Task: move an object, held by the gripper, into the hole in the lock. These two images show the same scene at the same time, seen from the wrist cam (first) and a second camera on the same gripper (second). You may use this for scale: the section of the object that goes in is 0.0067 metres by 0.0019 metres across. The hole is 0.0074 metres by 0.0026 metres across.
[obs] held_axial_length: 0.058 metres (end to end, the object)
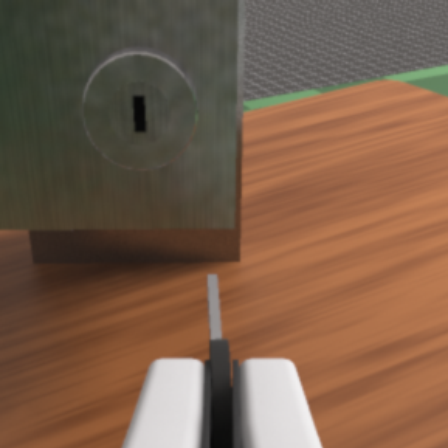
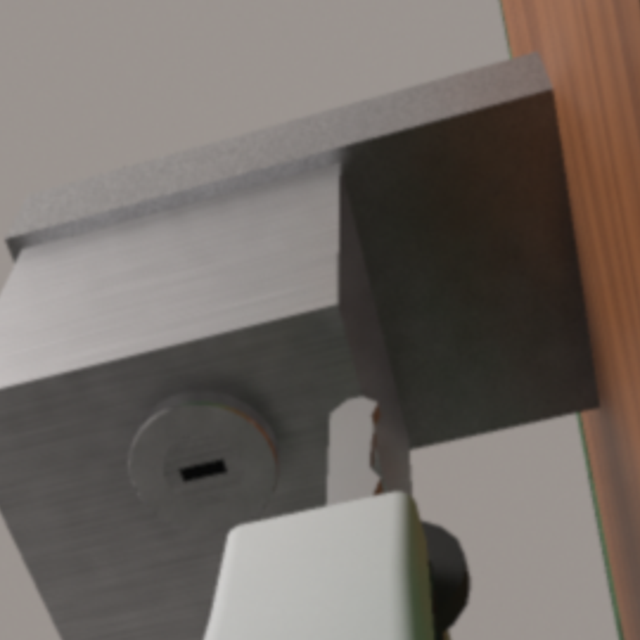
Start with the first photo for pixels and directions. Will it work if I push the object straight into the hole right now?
No. Swing the object's tail end 2° left, pivoting on its tip. Shift the object 18.5 mm left and 26.0 mm to the near side. Then push it straight in.
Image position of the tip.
(211, 282)
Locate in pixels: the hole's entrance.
(139, 114)
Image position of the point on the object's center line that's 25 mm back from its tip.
(215, 347)
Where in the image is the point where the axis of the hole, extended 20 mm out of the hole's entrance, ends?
(131, 149)
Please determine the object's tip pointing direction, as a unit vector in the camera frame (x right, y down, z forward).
[0.01, -0.62, 0.78]
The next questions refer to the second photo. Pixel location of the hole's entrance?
(203, 470)
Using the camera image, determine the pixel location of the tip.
(356, 404)
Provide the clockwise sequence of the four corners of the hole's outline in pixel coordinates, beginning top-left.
(178, 468), (223, 458), (228, 472), (183, 482)
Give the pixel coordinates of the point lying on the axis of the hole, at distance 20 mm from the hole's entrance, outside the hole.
(191, 541)
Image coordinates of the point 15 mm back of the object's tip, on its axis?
(356, 457)
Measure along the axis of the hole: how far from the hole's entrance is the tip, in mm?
18.8 mm
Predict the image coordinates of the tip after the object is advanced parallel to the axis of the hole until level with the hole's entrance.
(356, 343)
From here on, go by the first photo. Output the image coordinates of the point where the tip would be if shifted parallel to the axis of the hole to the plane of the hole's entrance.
(212, 242)
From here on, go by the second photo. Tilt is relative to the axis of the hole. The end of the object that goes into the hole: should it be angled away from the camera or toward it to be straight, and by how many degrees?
Toward the camera, 2°
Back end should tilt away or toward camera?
away
